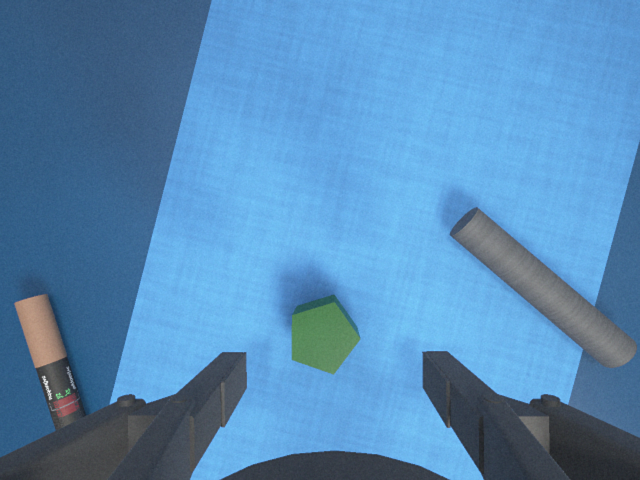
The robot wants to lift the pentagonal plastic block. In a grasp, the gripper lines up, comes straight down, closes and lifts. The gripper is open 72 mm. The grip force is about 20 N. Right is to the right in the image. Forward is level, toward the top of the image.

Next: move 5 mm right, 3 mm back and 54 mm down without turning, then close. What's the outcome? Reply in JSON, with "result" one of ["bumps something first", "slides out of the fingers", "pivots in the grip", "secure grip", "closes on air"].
{"result": "secure grip"}
